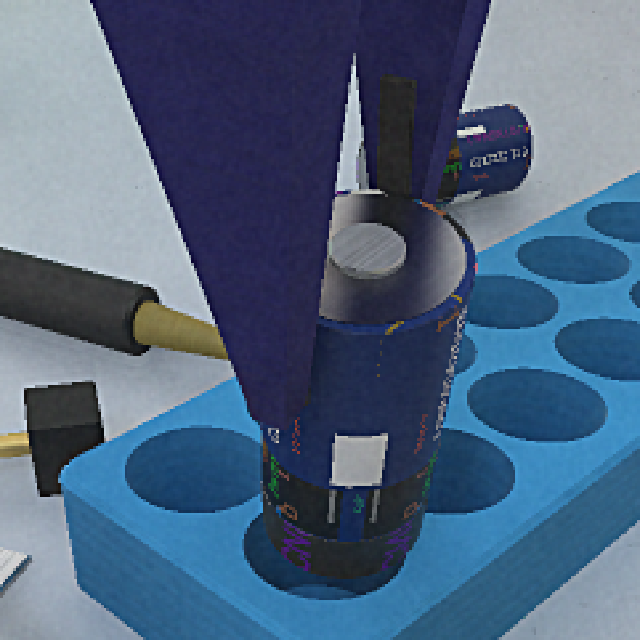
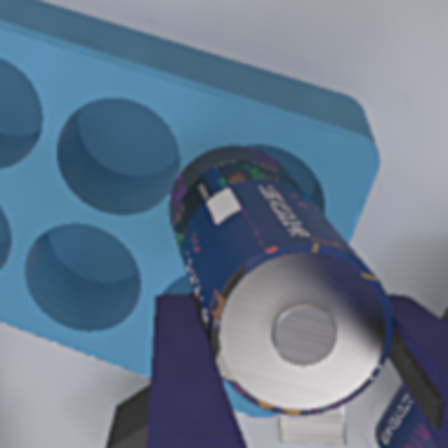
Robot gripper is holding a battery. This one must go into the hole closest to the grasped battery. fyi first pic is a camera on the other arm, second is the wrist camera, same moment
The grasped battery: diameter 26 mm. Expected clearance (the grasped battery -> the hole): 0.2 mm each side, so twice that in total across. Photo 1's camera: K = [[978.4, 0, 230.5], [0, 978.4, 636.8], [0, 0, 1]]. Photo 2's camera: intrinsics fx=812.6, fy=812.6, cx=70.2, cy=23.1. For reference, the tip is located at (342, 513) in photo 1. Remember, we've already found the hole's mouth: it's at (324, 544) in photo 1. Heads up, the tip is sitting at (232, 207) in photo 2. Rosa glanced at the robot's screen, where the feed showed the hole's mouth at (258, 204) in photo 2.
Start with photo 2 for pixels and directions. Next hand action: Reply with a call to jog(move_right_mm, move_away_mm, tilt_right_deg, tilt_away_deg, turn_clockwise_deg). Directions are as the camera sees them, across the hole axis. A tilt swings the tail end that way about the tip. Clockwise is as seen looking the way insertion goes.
jog(5.0, 0.4, -13, 6, 0)
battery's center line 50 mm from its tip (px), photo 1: (366, 255)
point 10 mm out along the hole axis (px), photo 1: (328, 494)
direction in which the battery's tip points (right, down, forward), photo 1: [0.04, 0.51, 0.86]
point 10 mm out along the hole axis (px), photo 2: (257, 227)
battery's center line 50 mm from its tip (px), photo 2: (302, 332)
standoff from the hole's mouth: 3 mm
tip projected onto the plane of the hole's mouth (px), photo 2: (233, 200)
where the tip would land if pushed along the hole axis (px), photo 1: (340, 528)

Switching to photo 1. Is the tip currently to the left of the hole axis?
no
